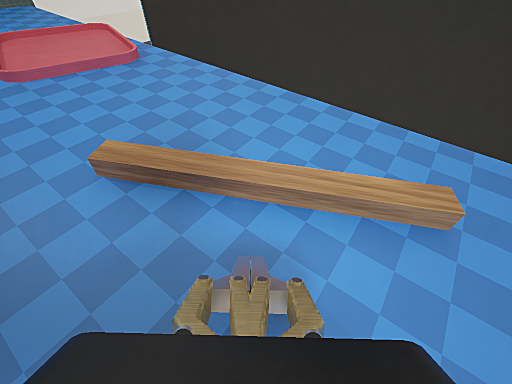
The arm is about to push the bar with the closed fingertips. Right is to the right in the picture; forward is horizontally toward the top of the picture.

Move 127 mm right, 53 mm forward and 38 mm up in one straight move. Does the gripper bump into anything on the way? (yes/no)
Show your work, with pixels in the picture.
Path of the gripper's tip: (250, 265) to (455, 160)
Height above the table: 8 mm to 45 mm
Nothing is in the way.
Answer: no

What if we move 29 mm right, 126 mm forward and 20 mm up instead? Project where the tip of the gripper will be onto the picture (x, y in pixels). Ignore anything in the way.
(286, 121)

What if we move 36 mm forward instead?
(251, 215)

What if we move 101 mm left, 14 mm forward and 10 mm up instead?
(76, 231)
